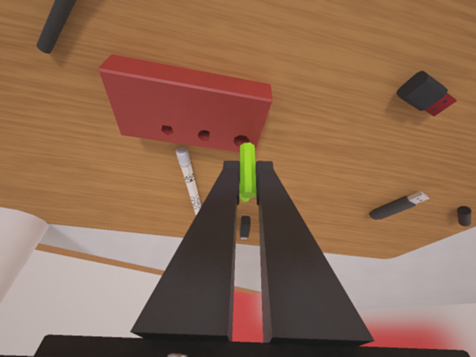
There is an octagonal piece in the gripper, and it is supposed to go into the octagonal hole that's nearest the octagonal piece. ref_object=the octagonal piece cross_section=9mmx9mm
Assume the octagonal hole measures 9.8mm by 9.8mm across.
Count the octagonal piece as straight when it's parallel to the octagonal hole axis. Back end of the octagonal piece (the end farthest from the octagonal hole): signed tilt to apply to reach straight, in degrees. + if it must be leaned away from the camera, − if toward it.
-11°

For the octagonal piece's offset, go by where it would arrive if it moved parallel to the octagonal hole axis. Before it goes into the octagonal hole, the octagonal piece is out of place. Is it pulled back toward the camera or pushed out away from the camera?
Pushed out

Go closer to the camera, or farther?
Closer.

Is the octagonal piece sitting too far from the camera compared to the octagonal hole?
Yes

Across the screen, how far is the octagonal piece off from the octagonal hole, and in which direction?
3.8 mm to the right

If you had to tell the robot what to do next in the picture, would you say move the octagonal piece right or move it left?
I'd say move it left.

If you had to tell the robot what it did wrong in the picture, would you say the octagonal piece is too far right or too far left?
I'd say it's too far right.
